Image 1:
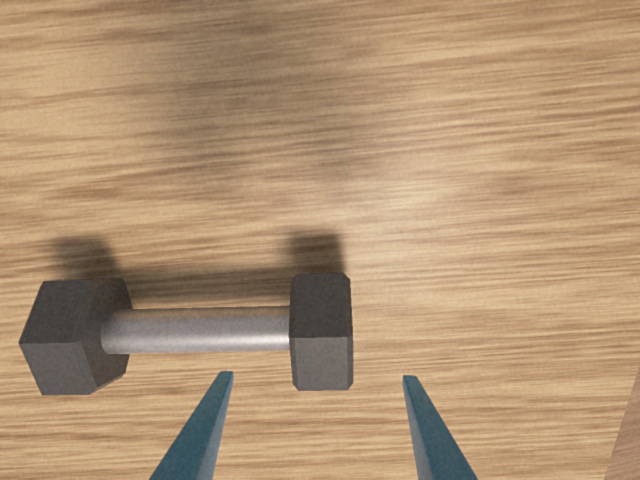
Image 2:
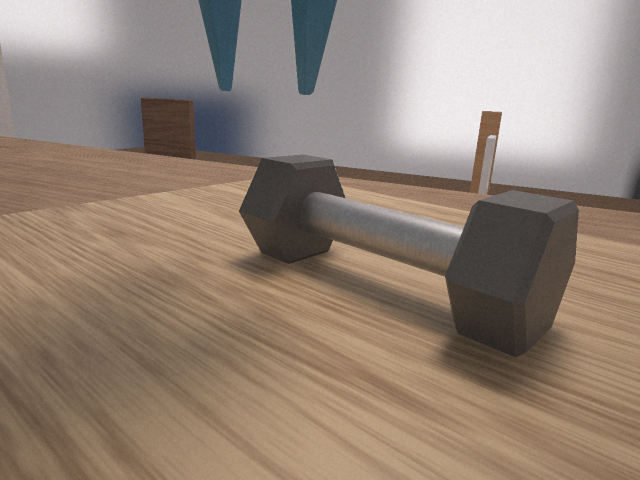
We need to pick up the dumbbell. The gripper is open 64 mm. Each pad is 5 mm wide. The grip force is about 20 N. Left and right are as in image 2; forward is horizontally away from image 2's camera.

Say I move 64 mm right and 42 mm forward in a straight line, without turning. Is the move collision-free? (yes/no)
yes
